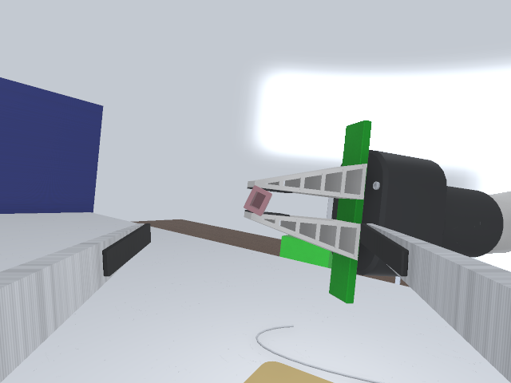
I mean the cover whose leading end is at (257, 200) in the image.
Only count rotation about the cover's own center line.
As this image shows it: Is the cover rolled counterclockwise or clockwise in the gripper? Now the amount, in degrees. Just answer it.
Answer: Clockwise, 20°
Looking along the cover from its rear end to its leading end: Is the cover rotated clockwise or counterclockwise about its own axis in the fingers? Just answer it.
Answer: Counterclockwise
